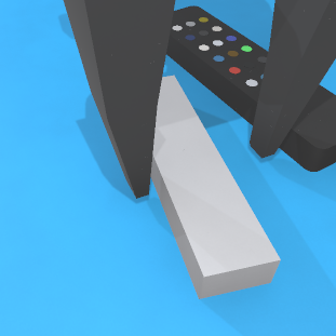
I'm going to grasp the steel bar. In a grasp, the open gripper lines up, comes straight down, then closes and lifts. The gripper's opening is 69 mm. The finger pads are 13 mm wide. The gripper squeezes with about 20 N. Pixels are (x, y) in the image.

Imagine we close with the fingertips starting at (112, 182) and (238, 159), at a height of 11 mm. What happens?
It's held firmly, and lifts cleanly.
